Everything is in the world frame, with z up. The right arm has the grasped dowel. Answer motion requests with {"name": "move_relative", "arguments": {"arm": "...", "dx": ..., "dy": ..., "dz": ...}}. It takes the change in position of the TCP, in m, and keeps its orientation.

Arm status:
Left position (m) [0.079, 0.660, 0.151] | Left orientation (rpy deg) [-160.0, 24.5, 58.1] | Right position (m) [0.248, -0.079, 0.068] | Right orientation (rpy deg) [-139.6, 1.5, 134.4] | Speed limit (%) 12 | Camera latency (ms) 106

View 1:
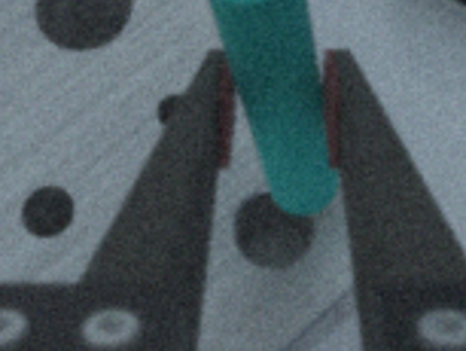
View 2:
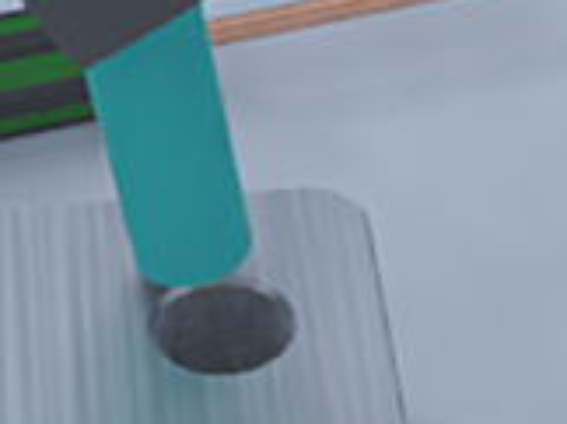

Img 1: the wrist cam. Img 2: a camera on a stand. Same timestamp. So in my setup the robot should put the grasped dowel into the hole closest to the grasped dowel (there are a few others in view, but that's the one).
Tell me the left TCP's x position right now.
0.079 m
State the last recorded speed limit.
12%
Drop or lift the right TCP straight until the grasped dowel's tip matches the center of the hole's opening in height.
{"name": "move_relative", "arguments": {"arm": "right", "dx": 0.000, "dy": 0.000, "dz": -0.003}}
